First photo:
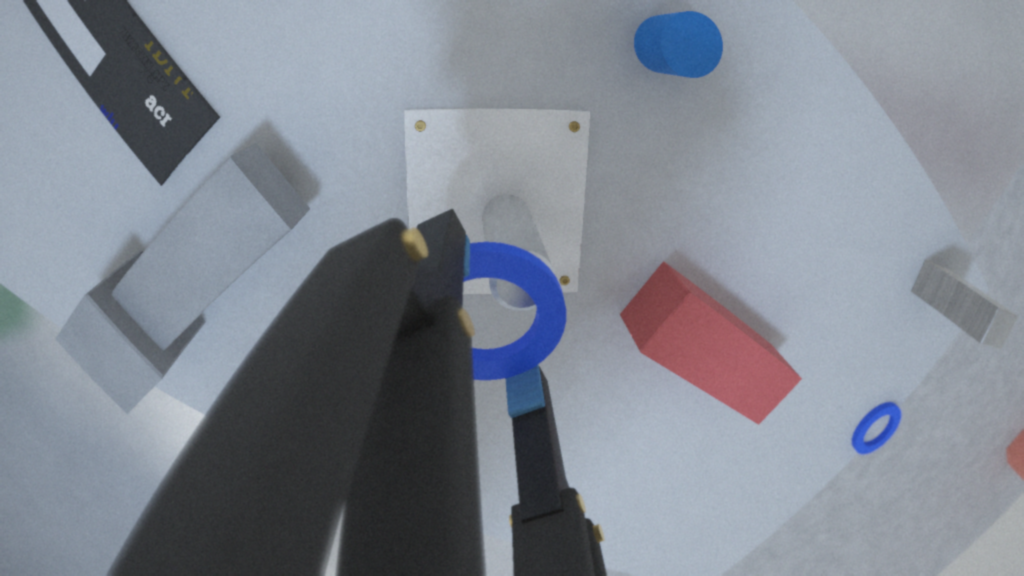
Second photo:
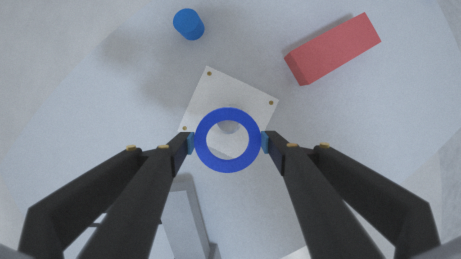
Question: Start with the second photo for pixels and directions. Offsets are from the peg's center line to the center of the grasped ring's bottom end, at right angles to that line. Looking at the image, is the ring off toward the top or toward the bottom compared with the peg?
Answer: It's off toward the bottom of the image.
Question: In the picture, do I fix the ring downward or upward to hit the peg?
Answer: Fix it upward in the picture.
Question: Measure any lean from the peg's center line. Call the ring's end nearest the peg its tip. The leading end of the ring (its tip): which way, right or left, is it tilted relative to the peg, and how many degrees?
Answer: Left, 6°
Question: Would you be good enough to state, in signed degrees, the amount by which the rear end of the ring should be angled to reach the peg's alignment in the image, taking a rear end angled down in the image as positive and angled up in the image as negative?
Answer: -5°
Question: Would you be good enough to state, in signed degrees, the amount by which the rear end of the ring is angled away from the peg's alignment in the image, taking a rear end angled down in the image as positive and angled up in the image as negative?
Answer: +5°
